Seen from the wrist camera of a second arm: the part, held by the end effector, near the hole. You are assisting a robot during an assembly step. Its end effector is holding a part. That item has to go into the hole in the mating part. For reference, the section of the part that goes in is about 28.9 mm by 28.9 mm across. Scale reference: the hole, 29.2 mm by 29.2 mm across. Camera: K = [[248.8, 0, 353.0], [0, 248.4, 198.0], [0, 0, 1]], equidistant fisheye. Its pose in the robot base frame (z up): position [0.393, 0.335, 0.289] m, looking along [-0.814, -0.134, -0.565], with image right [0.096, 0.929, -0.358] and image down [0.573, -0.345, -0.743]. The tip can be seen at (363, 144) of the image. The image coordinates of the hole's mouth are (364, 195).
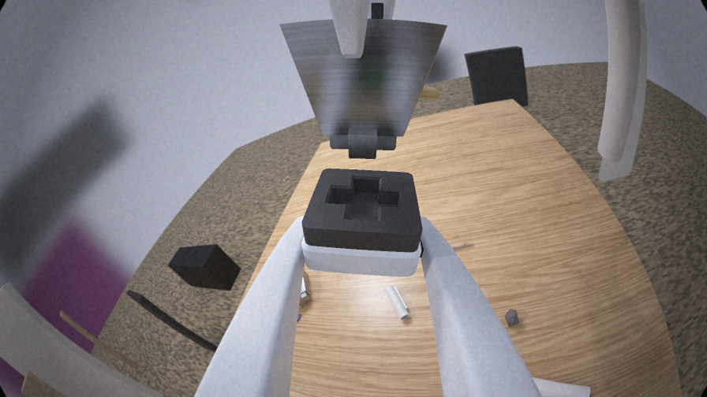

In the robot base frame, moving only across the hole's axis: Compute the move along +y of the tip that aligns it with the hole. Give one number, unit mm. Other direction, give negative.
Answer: -1.9
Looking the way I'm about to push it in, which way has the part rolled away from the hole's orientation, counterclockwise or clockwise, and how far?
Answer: Counterclockwise, 2°.
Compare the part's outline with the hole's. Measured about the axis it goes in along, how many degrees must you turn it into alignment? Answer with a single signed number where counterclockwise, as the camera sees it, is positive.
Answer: -2 degrees
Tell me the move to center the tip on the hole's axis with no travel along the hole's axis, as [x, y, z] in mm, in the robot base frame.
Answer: [22.3, -1.9, 0.6]
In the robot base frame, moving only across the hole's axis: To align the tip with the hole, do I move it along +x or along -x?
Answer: +x
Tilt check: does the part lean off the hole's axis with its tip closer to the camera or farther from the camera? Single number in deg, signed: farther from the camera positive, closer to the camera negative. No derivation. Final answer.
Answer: 3
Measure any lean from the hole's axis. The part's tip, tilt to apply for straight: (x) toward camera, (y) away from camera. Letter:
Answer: x
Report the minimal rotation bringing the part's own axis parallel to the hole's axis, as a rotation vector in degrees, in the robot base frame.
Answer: [-1, -3, 1]
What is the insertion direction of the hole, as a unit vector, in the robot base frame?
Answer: [-0.01, -0.36, -0.93]
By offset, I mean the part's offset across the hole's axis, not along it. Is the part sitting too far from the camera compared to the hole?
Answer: Yes
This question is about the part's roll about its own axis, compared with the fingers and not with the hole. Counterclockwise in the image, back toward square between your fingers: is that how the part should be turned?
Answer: No
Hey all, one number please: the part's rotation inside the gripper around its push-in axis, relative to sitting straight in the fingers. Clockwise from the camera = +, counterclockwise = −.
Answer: -15°
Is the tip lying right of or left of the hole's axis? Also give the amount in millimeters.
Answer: left, 1.3 mm
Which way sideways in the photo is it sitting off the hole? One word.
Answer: left
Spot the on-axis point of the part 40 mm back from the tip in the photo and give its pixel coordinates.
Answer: (363, 56)
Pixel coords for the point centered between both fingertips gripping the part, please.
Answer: (367, 53)
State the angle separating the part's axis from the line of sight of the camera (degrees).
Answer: 64 degrees
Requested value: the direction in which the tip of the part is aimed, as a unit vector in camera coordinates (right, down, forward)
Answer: [0.01, 0.78, 0.62]
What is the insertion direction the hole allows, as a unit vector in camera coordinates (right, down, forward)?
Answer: [0.00, 0.81, 0.58]
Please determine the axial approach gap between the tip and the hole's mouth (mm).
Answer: 13.1 mm
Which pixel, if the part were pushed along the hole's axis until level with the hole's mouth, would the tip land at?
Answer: (362, 169)
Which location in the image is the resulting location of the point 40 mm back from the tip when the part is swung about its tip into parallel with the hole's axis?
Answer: (364, 56)
